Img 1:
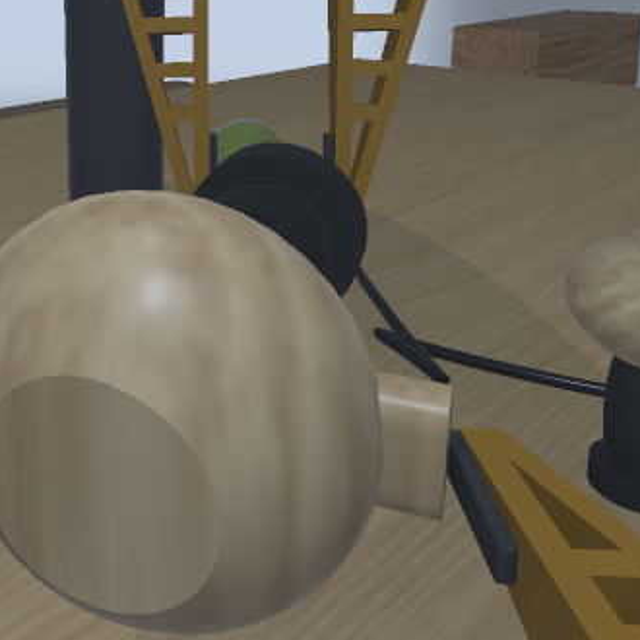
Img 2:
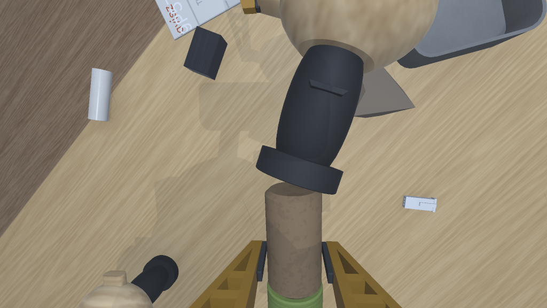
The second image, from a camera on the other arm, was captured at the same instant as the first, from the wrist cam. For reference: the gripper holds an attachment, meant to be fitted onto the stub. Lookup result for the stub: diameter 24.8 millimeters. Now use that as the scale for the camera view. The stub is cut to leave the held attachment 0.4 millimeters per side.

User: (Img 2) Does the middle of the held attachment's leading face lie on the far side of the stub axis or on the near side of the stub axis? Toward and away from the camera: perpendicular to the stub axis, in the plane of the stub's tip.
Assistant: near side
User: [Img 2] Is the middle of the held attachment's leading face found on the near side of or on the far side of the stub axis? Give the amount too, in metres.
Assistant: near side, 0.007 m
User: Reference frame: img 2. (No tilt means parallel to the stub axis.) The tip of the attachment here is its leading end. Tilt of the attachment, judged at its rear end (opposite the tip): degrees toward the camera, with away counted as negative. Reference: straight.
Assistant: -9°
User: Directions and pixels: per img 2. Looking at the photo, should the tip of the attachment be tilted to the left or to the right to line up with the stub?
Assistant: To the right.
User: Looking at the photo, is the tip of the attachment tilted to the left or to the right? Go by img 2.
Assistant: To the left.
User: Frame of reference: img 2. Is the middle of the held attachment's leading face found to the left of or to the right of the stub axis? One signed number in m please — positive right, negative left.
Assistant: 0.001
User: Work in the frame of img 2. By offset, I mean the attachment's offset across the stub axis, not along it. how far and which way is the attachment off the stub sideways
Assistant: 1 mm right
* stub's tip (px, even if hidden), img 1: (282, 249)
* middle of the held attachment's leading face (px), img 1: (280, 223)
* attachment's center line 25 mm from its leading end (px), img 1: (246, 273)
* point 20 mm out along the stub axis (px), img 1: (293, 277)
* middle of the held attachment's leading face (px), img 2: (295, 179)
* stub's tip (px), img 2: (292, 188)
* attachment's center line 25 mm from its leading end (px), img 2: (314, 119)
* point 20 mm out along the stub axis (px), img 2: (292, 142)
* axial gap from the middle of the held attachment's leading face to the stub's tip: 0.006 m
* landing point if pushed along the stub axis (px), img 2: (295, 193)
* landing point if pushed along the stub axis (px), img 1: (278, 216)
